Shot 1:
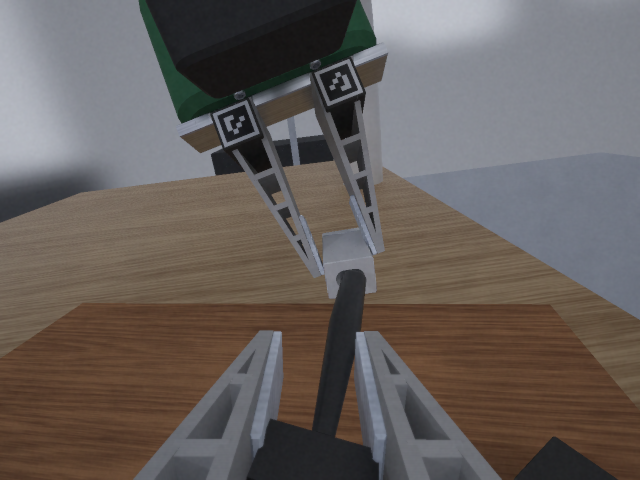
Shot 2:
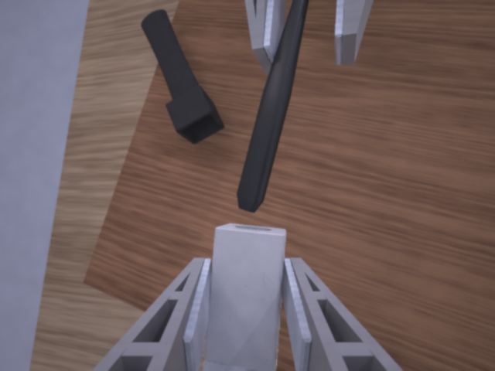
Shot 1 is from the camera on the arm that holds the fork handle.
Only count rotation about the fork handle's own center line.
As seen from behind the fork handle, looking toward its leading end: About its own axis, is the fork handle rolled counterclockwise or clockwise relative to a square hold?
clockwise
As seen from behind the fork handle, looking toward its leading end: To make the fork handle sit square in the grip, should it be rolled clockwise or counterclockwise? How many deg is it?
counterclockwise, 9°
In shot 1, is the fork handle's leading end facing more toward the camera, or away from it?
away
